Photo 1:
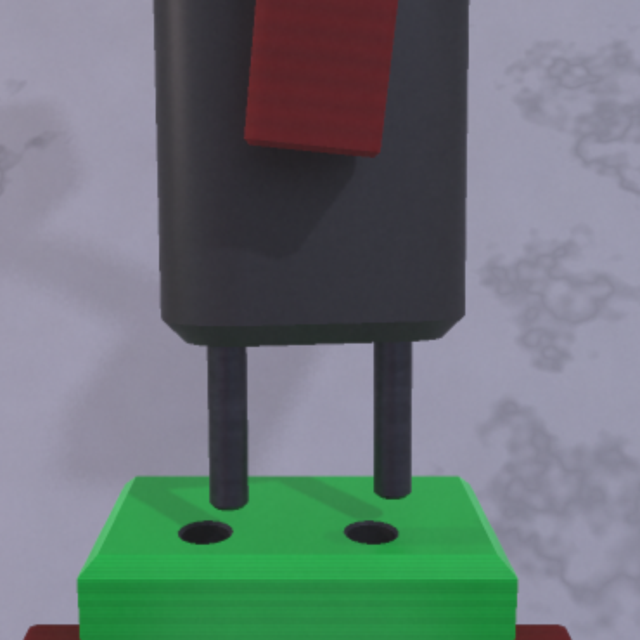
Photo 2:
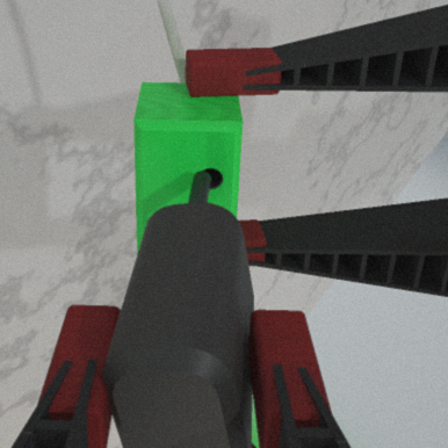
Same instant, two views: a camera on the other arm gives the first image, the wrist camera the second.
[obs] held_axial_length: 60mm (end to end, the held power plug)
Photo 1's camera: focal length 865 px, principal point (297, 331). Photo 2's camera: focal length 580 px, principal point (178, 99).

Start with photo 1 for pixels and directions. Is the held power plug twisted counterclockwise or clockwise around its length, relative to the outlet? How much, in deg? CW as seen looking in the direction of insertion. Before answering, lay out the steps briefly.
Across its leading end, its midline runs from (210, 507) to (409, 494)
Matched to the outlet, that would run from (210, 501) to (413, 499)
So it's rolled about 11° counterclockwise
So: 11° counterclockwise
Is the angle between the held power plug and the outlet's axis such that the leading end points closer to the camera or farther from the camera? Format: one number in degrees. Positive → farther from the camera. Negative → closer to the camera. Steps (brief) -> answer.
If it were straight, the held power plug would be seen about 67° from end-on
It's seen about 73° from end-on
Its tail end leans 73 - 67 = 6° farther from the camera, so its leading end points closer to the camera
So: -6
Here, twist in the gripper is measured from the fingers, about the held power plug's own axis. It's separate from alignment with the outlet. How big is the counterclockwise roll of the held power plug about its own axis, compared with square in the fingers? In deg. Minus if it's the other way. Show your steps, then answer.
Across its leading end, its midline runs from (210, 507) to (409, 494)
Square in the fingers, that would run from (210, 501) to (413, 499)
So it's rolled about 11° counterclockwise
So: 11
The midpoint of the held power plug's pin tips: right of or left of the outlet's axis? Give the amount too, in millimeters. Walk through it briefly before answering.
Leading end at (312, 500), outlet at (288, 532)
Gap along the axis ≈ 3.7 mm
Pushed straight in, it lands at (312, 531)
Its miss has a component of 23.9 px right
Scale that way ≈ 8.71 px/mm
Offset = 23.9 / 8.71 = 2.7 mm
So: 2.7 mm right
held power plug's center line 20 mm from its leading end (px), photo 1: (311, 325)
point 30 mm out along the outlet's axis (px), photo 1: (287, 271)
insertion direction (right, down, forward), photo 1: [0.00, 0.98, 0.21]
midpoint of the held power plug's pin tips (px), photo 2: (208, 210)
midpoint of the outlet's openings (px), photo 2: (209, 210)
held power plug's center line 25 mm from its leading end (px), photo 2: (198, 279)
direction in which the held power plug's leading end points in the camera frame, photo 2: [0.13, -0.41, 0.90]
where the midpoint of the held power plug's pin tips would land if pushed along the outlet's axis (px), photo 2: (208, 201)
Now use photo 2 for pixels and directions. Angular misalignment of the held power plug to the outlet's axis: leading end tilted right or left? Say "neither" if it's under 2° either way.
right
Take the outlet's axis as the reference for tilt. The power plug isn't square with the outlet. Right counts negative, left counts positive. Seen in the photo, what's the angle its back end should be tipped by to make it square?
-6°
